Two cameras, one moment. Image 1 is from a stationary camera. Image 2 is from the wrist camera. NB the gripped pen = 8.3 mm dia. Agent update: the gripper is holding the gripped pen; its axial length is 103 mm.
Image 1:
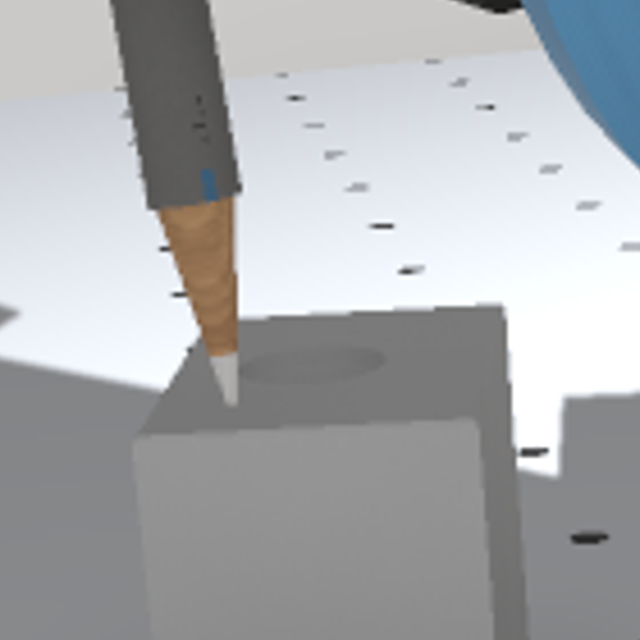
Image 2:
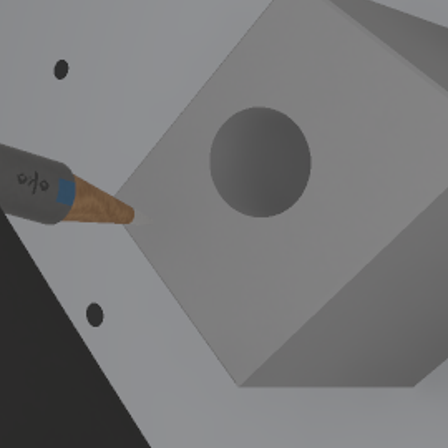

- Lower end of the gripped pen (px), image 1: (232, 404)
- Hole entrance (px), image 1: (312, 364)
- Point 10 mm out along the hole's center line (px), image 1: (303, 260)
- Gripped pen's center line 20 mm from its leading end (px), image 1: (191, 180)
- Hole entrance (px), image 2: (257, 161)
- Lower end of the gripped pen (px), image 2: (150, 221)
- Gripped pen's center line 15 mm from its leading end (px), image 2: (71, 198)
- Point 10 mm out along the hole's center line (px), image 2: (204, 151)
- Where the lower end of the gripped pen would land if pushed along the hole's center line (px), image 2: (156, 222)
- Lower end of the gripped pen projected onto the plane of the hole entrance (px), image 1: (233, 417)
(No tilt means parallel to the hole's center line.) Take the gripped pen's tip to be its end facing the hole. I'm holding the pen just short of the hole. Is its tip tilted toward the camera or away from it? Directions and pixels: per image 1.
Toward the camera.
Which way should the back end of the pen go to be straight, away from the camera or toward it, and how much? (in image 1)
Toward the camera, 5 degrees.
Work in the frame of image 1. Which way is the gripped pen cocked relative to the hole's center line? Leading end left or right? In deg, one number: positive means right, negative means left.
5
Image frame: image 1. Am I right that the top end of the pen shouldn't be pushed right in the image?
No
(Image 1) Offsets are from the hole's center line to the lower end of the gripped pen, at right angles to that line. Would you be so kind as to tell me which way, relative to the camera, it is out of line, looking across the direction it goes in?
Toward the camera
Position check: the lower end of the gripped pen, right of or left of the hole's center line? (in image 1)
Left
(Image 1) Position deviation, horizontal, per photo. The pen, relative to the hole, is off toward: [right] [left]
Left
